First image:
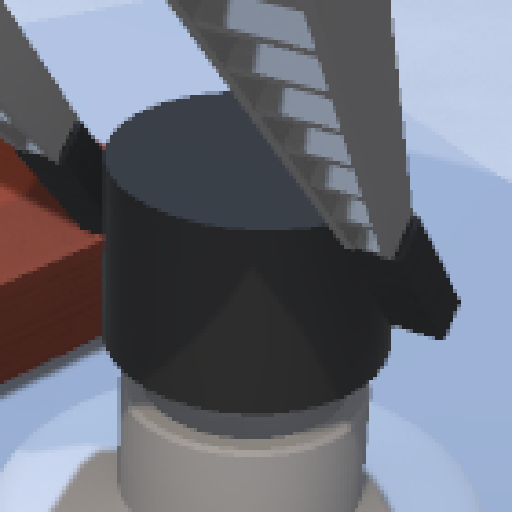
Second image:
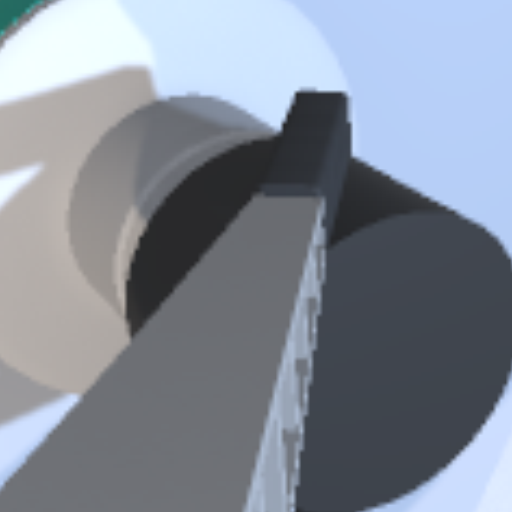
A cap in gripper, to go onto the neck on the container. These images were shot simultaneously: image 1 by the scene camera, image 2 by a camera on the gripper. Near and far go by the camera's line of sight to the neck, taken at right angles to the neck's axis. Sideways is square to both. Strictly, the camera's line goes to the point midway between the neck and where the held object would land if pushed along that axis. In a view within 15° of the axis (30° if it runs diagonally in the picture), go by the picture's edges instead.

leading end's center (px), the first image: x=246, y=334
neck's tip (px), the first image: x=245, y=380
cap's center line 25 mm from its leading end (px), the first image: x=254, y=185
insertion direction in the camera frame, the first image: [-0.05, 0.88, 0.48]
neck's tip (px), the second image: x=236, y=253
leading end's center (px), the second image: x=264, y=276
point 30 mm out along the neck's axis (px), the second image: x=357, y=342
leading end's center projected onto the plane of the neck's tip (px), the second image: x=234, y=253
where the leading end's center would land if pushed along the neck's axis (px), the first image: x=244, y=381
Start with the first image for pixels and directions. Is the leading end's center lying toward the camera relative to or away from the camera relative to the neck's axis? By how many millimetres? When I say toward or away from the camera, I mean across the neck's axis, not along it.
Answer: toward, 0.3 mm
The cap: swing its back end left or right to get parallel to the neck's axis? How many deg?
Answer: 0°
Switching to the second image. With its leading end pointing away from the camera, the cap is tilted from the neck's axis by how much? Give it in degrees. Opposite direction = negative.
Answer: 0
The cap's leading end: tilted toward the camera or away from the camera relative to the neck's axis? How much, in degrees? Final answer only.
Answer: 0°
